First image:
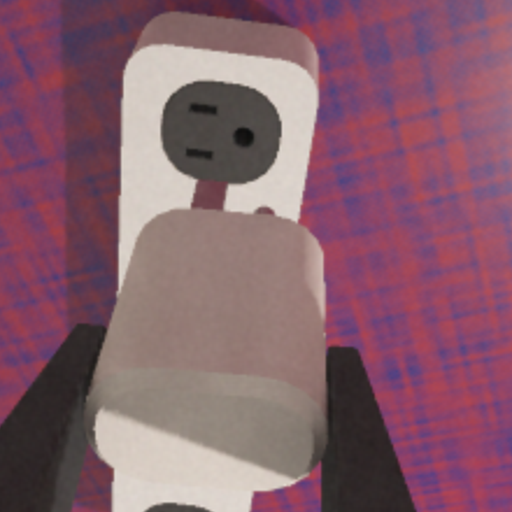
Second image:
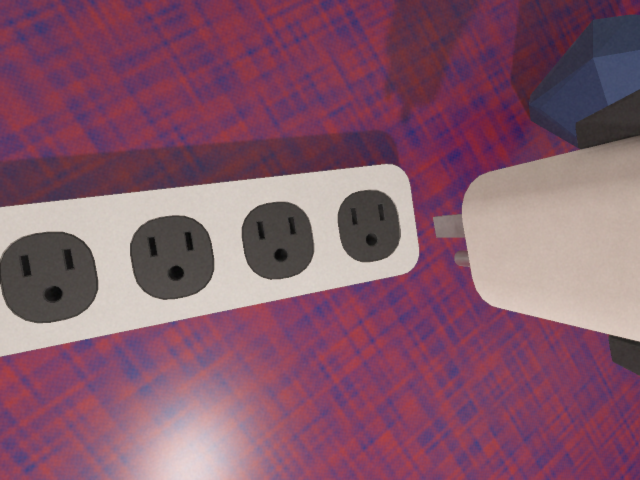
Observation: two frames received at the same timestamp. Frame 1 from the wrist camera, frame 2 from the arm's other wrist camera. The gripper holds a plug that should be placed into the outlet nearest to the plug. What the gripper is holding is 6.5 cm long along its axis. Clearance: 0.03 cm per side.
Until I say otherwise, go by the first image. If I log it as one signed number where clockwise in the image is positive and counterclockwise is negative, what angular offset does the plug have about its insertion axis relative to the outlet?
-3°
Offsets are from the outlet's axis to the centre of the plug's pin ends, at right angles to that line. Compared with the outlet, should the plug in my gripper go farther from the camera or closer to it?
It should go farther from the camera.
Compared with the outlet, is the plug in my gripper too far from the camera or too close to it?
It's too close to the camera.
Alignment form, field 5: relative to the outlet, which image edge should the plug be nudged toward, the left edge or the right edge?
Left edge
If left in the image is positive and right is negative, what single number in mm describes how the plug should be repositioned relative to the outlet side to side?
+6.6 mm
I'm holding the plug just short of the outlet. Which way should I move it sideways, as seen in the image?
Left.
